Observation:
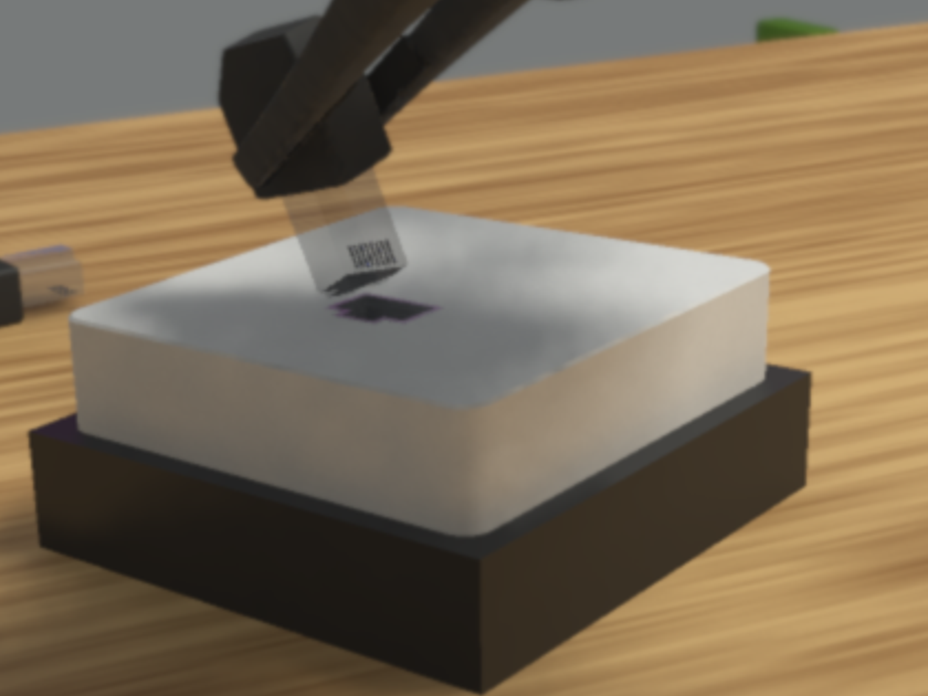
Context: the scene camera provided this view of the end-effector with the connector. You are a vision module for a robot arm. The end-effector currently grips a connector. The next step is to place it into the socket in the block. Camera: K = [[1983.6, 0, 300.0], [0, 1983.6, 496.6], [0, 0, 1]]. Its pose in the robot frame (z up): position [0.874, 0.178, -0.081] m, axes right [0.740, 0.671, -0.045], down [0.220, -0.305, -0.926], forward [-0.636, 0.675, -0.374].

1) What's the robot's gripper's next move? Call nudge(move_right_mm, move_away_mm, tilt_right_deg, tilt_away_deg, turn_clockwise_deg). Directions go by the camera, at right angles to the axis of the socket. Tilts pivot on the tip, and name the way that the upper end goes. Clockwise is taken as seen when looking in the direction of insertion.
nudge(2.7, -1.2, 18, -1, 0)
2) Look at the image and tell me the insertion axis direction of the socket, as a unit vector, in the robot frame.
[0.00, 0.00, -1.00]
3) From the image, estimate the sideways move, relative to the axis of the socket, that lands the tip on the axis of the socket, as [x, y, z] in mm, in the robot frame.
[2.9, 0.8, 0.0]
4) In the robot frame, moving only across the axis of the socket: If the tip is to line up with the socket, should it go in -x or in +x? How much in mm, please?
+x, 2.9 mm
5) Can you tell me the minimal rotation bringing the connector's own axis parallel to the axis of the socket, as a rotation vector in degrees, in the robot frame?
[-11, 14, 0]
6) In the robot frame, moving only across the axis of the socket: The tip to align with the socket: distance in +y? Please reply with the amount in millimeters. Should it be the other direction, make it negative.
0.8
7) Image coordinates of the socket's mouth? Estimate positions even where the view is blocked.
[384, 307]
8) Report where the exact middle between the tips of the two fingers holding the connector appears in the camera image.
[290, 160]
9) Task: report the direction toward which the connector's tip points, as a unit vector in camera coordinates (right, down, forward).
[0.35, 0.87, 0.33]
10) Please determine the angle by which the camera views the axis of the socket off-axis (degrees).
73°
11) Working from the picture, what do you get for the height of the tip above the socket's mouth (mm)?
3.8 mm
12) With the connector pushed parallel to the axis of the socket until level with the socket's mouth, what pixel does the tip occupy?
[364, 305]
